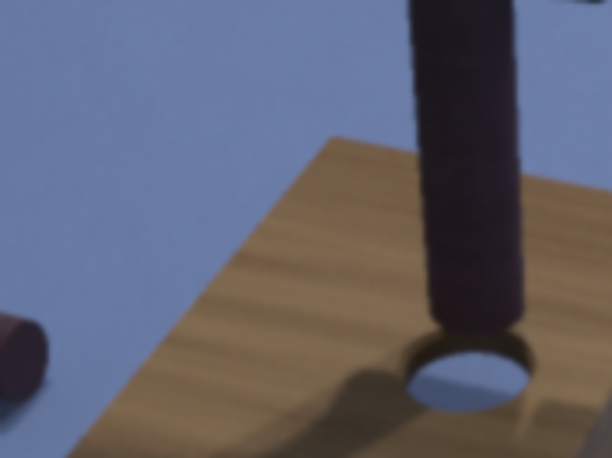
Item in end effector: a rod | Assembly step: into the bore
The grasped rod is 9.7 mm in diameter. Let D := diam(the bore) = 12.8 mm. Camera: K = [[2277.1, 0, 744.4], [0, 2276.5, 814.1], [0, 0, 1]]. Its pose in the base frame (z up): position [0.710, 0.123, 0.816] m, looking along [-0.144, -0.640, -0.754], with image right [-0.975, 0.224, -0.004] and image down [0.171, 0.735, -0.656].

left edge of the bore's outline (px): [402, 373]
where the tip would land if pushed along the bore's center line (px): [480, 338]
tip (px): [477, 309]
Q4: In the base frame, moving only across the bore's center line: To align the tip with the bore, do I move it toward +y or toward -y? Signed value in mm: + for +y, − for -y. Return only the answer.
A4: +4.3
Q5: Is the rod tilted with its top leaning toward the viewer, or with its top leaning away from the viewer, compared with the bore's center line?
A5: away
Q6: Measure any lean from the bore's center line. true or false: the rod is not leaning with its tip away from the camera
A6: true
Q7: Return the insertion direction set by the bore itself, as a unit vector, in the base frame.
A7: [0.00, 0.00, -1.00]
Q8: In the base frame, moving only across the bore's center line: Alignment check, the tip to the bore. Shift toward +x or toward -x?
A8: +x
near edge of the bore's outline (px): [470, 407]
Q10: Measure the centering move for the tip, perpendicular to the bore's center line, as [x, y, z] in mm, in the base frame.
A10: [2.1, 4.3, 0.0]
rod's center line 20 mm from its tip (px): [467, 124]
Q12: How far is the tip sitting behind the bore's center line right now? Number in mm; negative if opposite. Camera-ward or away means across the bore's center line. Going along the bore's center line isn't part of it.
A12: +4.5
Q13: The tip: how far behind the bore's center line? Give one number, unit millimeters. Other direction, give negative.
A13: +4.5
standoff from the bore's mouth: 3.6 mm
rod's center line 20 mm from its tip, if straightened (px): [457, 133]
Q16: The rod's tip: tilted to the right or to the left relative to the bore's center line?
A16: left
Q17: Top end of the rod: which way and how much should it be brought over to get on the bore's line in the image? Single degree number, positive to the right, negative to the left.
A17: -3°
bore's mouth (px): [466, 367]
